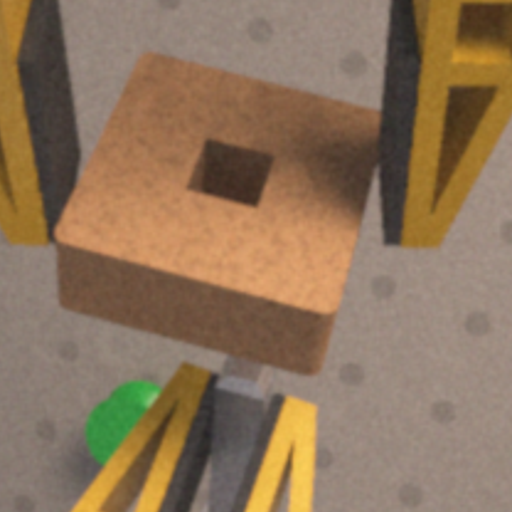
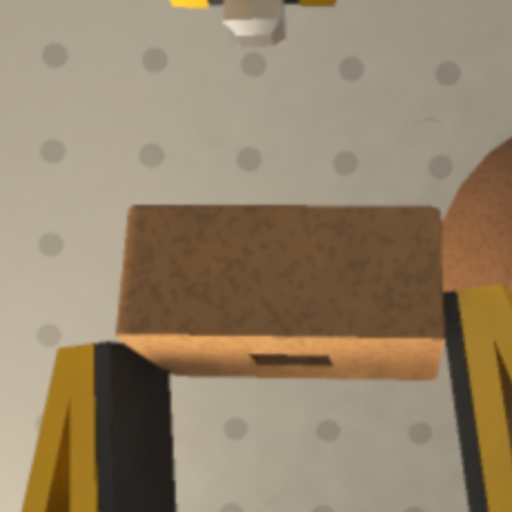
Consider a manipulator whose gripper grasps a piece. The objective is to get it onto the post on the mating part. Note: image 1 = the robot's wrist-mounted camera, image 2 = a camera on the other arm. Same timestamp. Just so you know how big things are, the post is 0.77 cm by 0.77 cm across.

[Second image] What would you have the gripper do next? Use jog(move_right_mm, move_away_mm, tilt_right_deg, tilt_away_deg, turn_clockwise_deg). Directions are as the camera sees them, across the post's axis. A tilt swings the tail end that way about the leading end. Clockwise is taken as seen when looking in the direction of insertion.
jog(-4.7, 1.0, 3, 3, 1)
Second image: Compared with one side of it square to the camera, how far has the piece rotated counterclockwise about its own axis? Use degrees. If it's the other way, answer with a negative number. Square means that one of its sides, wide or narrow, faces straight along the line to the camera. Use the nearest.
+6
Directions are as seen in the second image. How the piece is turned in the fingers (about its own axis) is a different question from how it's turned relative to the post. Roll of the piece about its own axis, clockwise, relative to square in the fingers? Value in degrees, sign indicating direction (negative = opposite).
+14
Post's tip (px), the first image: [247, 367]
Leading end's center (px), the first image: [223, 241]
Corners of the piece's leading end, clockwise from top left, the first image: [140, 121], [372, 182], [318, 381], [54, 308]
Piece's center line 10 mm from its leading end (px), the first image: [228, 193]
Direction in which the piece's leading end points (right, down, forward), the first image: [-0.11, 0.63, 0.77]
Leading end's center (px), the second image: [295, 242]
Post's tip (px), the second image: [255, 40]
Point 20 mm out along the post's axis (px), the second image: [257, 187]
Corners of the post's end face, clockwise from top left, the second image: [237, 35], [270, 34], [273, 45], [240, 47]
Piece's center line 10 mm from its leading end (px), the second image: [293, 324]
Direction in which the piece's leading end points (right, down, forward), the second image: [0.02, -0.90, 0.43]
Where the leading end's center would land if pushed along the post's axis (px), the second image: [290, 37]
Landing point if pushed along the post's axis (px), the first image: [216, 362]
